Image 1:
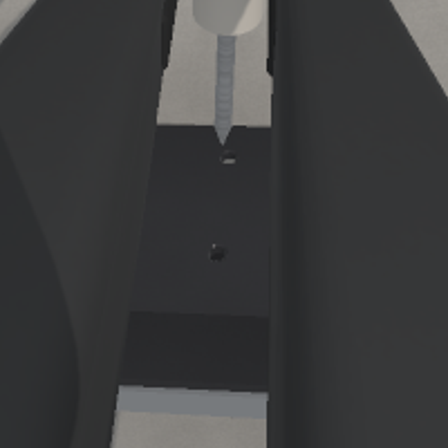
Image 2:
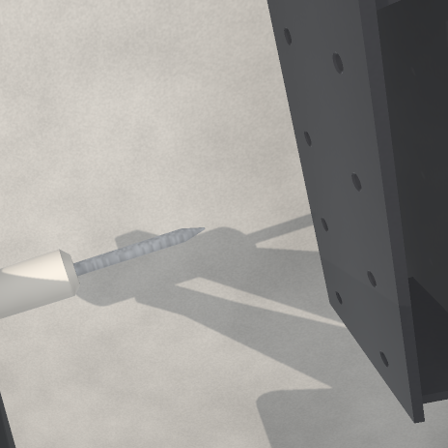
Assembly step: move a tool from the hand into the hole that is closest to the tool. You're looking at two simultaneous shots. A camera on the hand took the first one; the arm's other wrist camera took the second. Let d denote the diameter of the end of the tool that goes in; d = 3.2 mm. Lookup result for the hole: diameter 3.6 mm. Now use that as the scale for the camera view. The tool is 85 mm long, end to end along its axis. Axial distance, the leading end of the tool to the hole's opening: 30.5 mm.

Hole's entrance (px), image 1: (217, 252)
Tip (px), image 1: (222, 143)
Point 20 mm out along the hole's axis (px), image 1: (211, 175)
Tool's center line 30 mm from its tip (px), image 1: (227, 19)
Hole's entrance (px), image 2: (356, 182)
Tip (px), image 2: (204, 228)
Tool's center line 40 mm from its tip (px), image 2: (34, 282)
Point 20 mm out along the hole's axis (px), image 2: (253, 215)
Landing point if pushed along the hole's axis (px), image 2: (361, 176)
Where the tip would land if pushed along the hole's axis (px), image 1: (230, 265)
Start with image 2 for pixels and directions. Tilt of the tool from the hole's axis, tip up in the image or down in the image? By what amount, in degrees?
Down, 1 degree
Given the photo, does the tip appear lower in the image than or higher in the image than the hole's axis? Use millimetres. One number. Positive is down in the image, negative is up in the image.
-0.8
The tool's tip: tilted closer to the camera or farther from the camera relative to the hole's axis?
Farther
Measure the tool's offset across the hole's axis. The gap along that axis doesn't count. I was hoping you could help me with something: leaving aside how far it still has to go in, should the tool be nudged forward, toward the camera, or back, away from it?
back
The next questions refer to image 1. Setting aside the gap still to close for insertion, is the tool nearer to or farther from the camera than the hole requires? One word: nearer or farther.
nearer
